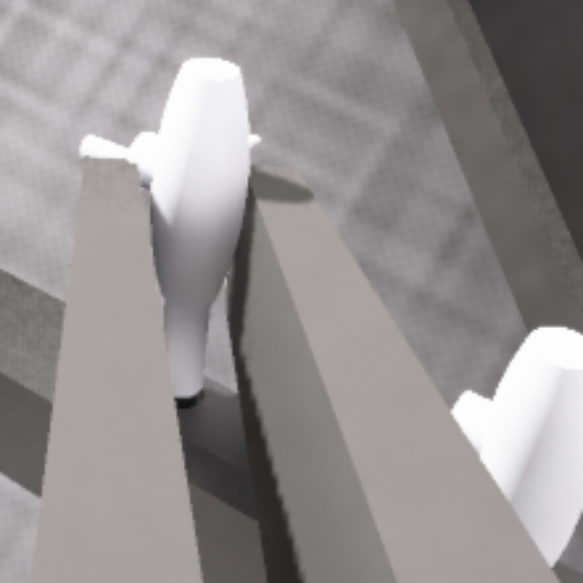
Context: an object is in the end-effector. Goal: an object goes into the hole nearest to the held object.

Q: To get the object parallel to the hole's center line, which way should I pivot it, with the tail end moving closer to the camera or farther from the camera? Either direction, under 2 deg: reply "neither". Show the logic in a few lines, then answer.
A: Tip at [179, 384]
30 mm back along its center line: [206, 113]
If it were straight, that would be at [206, 125]
The difference has a component of 12.2 px farther from the camera
At about 5.11 px/mm, that's 12.2 / 5.11 = 2.4 mm
Its tail end leans asin(2.4 / 30) = 5° that way, so its tip points closer to the camera
Answer: Closer

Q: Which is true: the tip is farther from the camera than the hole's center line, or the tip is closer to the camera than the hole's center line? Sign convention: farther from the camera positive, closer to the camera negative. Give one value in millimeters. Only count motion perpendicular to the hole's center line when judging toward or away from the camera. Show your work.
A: Tip at [179, 384], hole at [178, 391]
Gap along the axis ≈ 0.9 mm
Pushed straight in, it lands at [178, 391]
Its miss has a component of 0.0 px farther from the camera
Scale that way ≈ 6.41 px/mm
Offset = 0.0 / 6.41 = 0.0 mm
Answer: 0.0
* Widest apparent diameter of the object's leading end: 45 px
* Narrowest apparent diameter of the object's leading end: 26 px
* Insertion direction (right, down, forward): [-0.04, 0.90, 0.44]
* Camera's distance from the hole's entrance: 14.4 cm
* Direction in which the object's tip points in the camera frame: [-0.04, 0.93, 0.36]
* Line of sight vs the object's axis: 55 deg
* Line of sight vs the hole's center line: 51 deg
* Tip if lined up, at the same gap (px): [179, 384]
